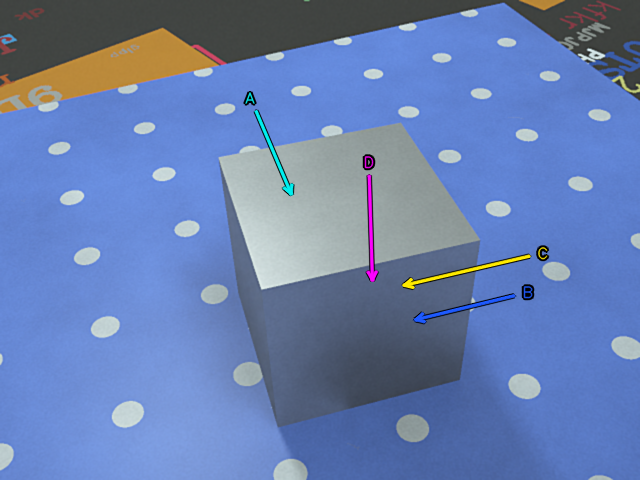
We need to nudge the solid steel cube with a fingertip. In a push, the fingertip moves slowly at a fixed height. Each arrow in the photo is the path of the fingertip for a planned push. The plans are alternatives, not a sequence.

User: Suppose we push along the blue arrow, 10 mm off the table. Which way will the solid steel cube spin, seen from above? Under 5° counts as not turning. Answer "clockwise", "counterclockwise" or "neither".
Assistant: clockwise

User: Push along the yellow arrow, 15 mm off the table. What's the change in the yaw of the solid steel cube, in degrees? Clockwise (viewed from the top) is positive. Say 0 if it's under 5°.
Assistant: 0
